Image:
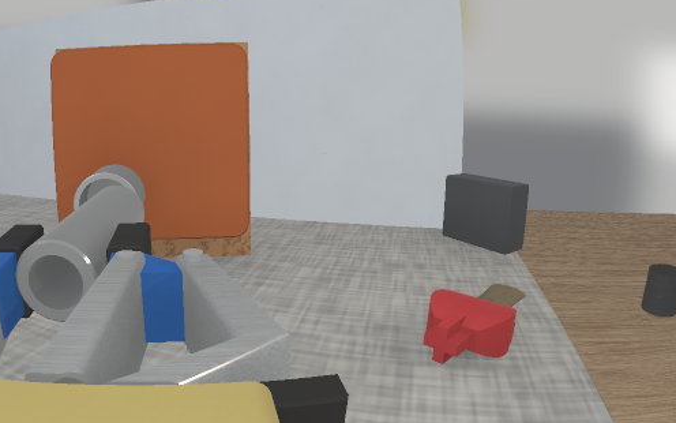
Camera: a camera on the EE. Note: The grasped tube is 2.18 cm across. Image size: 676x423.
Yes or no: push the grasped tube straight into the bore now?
No. Swing the grasped tube's tail end 3 degrees to the right, pivoting on its tip. Move the grasped tube 7 mm to the left. Then guide it straight in.
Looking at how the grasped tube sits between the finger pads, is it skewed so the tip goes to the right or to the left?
right
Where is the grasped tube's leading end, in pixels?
(117, 212)
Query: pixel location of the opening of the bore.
(105, 206)
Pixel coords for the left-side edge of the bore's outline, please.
(78, 206)
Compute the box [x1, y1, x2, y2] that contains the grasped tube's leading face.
[90, 185, 144, 238]
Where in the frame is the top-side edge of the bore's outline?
(104, 178)
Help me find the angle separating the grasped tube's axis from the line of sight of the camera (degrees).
18
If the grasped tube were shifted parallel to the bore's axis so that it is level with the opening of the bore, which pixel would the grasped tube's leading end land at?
(121, 206)
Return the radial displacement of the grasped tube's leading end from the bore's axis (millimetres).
7
